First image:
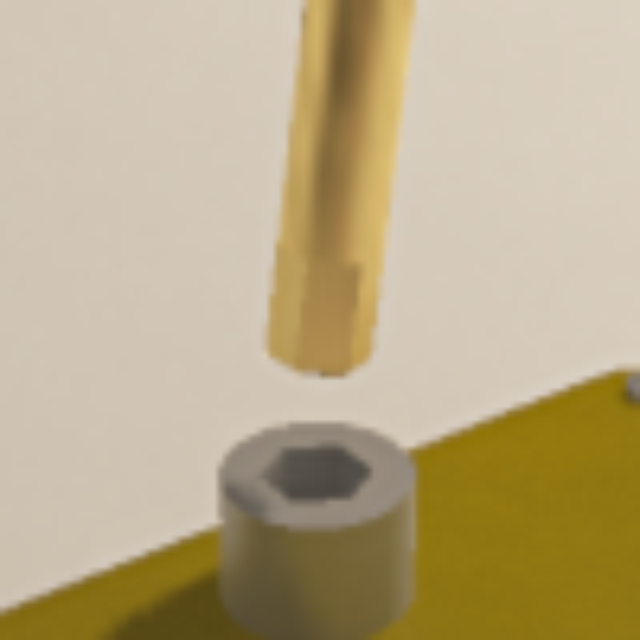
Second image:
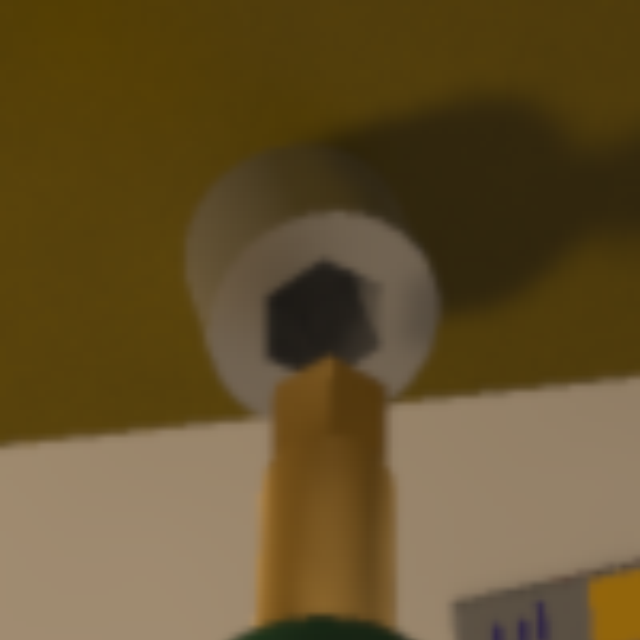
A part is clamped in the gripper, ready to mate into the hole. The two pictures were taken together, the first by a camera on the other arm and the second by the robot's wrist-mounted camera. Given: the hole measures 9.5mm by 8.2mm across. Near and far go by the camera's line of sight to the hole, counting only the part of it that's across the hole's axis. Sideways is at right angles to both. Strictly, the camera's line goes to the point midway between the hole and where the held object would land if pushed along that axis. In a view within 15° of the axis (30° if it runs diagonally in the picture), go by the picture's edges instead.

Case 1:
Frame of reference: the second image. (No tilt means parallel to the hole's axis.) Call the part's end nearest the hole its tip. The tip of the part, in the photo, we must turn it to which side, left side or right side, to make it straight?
left
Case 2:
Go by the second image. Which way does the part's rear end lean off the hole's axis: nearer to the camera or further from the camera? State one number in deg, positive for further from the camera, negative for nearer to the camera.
0
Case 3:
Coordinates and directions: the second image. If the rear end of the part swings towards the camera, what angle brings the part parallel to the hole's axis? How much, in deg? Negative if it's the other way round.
0
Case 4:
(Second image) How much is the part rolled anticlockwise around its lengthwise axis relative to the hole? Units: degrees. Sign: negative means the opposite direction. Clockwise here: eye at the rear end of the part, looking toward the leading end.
-1
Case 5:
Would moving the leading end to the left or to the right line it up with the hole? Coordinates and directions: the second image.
Right
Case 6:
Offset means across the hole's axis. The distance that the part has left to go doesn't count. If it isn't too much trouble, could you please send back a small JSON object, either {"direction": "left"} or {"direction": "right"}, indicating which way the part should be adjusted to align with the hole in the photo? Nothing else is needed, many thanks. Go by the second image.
{"direction": "right"}
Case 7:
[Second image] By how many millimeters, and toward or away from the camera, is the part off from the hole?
1 mm away from the camera.
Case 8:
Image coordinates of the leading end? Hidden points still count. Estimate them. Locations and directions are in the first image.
x=317, y=361
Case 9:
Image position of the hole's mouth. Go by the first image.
x=316, y=473
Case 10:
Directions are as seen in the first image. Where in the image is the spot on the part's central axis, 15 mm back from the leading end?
x=338, y=185
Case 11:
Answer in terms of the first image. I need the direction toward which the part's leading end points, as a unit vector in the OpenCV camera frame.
[-0.14, 0.92, 0.36]
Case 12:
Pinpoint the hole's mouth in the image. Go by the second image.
x=323, y=322
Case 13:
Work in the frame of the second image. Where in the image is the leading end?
x=330, y=408
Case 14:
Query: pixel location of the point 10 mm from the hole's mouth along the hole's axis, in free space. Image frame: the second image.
x=351, y=388
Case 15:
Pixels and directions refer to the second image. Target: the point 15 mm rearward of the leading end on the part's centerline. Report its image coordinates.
x=327, y=535
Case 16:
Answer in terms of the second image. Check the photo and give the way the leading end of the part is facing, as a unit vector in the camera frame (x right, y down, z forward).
[0.07, -0.69, 0.72]
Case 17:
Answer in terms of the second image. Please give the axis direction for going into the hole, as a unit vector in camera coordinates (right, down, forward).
[-0.12, -0.62, 0.77]
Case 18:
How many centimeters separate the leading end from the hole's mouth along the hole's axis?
1.0 cm
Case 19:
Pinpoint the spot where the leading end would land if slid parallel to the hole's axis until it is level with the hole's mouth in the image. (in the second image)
x=305, y=345
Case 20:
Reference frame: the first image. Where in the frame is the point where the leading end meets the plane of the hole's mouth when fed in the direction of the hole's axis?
x=318, y=459
